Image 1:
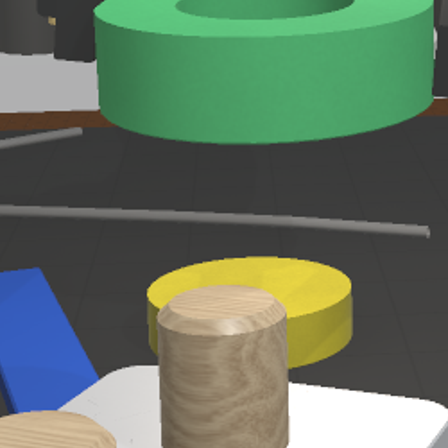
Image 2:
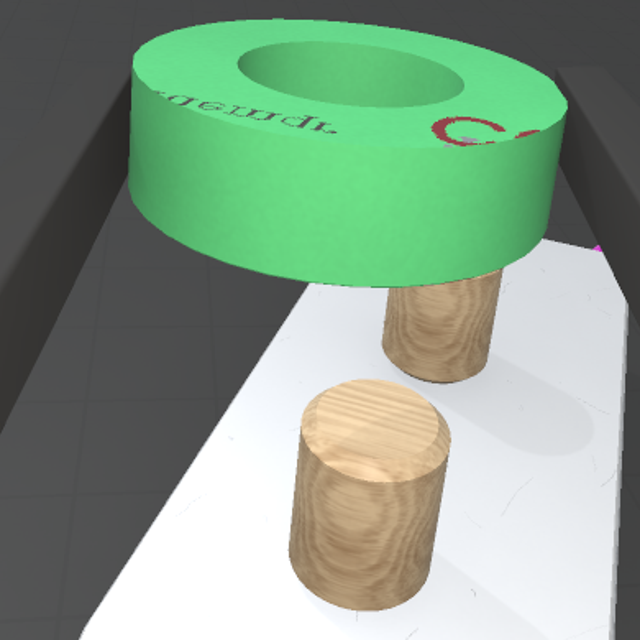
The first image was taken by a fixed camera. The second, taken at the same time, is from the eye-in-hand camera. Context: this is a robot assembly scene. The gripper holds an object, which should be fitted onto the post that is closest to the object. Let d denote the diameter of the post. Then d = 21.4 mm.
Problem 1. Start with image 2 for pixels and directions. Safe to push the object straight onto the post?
No. Tilt the object's rear end 3.1° towards the camera, pivoting on its lower end. Shift the object 9 mm right. Then push it straight on.
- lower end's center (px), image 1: (268, 98)
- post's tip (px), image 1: (221, 301)
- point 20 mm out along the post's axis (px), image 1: (217, 184)
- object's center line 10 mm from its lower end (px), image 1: (266, 38)
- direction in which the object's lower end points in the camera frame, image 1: [0.02, 0.98, 0.21]
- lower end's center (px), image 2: (339, 188)
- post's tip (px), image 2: (377, 416)
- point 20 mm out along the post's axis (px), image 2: (393, 294)
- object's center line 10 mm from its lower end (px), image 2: (346, 115)
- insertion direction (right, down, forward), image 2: [-0.10, 0.93, 0.35]
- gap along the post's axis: 34 mm
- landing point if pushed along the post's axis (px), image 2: (315, 407)
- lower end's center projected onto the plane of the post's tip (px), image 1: (273, 303)
